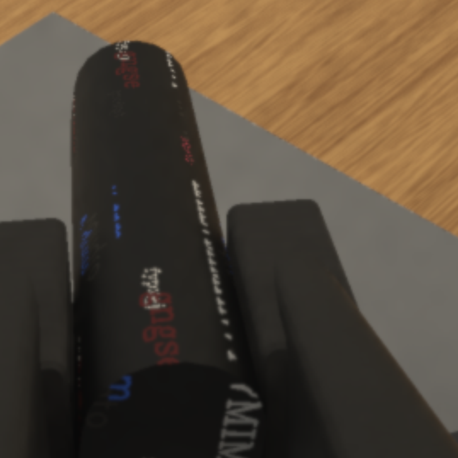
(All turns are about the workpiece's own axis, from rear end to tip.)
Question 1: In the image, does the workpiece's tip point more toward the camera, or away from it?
Away
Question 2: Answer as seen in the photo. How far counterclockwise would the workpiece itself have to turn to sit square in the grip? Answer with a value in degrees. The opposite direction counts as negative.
9
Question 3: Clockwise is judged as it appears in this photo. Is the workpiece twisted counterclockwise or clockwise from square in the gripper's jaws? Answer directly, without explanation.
Clockwise
